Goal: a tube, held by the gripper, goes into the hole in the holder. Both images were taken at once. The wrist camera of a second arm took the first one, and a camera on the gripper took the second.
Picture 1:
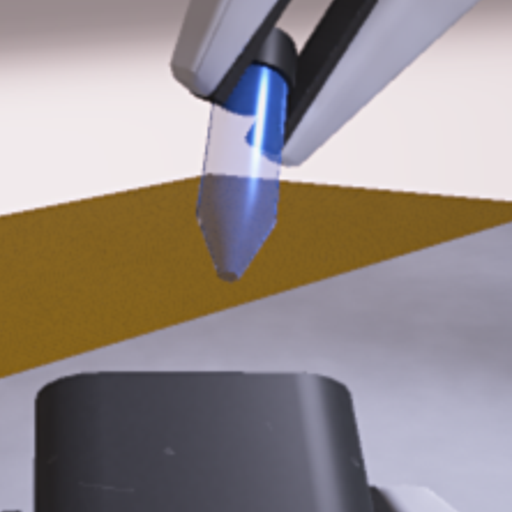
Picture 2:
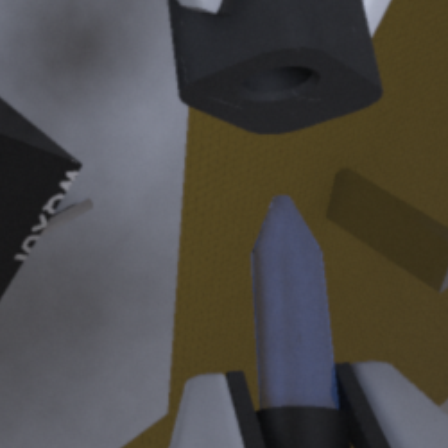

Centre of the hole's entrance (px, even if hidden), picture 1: [232, 413]
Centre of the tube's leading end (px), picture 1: [228, 276]
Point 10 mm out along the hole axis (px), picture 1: [222, 327]
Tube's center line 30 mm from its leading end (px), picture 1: [250, 81]
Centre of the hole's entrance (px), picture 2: [278, 84]
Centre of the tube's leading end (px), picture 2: [281, 198]
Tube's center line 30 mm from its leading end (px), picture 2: [300, 426]
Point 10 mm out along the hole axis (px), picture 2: [289, 148]
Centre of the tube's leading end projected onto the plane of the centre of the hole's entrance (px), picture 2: [263, 85]
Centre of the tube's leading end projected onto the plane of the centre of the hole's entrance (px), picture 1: [246, 419]
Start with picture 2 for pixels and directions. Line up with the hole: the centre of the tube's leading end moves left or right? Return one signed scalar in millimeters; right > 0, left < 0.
2
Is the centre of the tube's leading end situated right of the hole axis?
No
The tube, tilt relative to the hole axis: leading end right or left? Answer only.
Right
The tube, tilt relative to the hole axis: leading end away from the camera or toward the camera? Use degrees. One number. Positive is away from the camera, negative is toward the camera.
11
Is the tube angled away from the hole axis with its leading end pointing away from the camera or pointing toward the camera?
Away
